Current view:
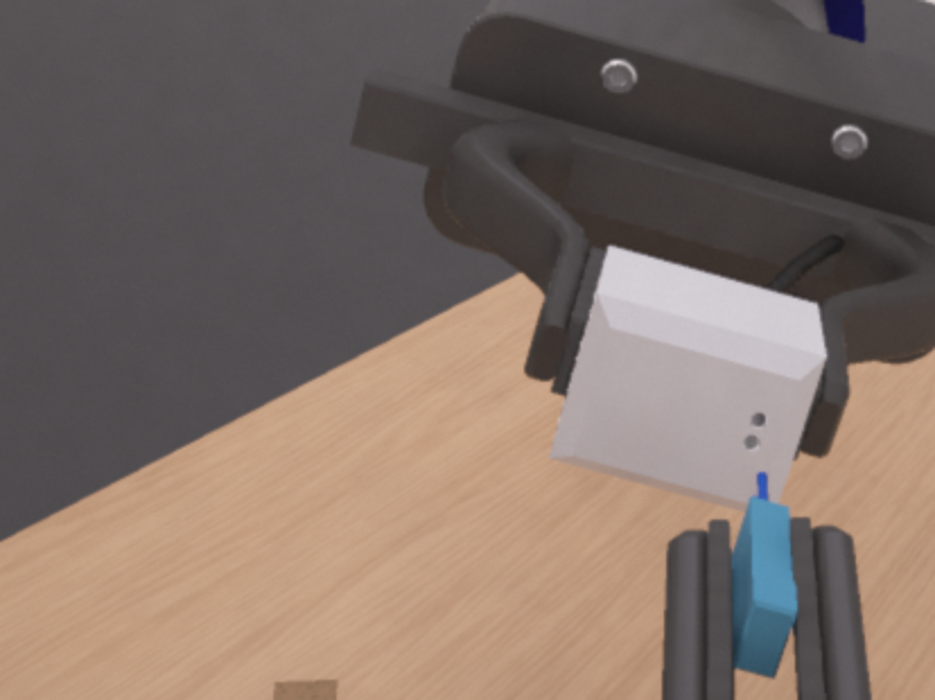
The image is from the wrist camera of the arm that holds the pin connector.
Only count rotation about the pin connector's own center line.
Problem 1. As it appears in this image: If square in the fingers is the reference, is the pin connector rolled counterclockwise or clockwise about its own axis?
clockwise
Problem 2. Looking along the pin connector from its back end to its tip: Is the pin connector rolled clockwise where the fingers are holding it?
yes
